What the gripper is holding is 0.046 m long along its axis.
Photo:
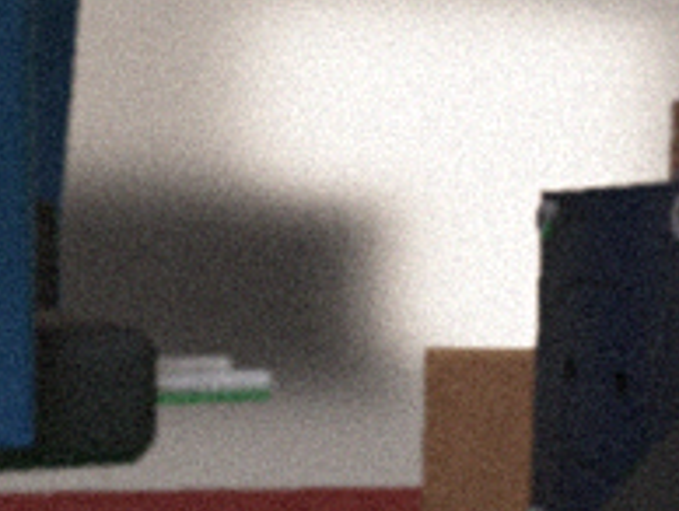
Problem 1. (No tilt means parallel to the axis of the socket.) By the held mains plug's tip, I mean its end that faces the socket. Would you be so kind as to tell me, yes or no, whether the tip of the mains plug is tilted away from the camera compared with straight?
Yes
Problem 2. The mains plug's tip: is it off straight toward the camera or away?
Away, by 8°.
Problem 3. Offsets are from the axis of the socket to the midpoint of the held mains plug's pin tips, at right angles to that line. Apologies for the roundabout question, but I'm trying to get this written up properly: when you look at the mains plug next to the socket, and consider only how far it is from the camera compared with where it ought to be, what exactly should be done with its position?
Move it closer to the camera
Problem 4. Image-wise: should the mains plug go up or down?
Down
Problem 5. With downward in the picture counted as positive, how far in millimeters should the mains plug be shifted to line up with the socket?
+1.0 mm
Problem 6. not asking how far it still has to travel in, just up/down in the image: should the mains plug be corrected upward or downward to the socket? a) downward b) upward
a
